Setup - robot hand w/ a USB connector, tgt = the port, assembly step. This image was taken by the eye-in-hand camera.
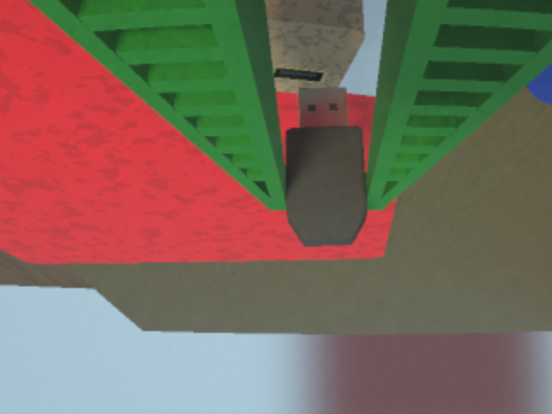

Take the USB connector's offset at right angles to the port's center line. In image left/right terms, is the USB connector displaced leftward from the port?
No
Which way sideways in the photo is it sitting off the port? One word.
right
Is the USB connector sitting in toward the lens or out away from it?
in
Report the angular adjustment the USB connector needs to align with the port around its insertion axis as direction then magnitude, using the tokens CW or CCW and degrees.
CW 14
